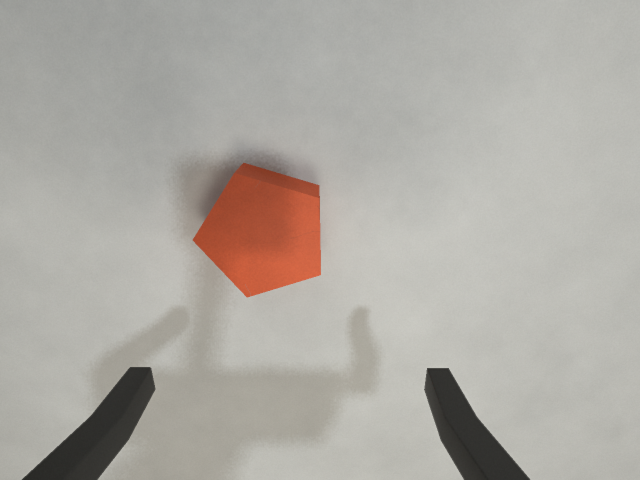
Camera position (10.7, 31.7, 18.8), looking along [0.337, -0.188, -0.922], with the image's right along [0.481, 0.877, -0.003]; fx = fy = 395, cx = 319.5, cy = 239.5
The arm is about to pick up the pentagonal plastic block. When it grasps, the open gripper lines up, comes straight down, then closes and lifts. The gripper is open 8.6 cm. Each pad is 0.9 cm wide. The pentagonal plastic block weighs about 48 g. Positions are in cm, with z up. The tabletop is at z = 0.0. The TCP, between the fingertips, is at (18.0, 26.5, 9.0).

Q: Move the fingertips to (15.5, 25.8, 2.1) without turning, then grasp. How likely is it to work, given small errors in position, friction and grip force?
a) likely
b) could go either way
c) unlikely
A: b

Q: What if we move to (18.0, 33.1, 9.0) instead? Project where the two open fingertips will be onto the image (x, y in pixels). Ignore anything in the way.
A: (336, 292) and (639, 292)

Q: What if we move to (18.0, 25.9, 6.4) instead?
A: (166, 336) and (393, 337)
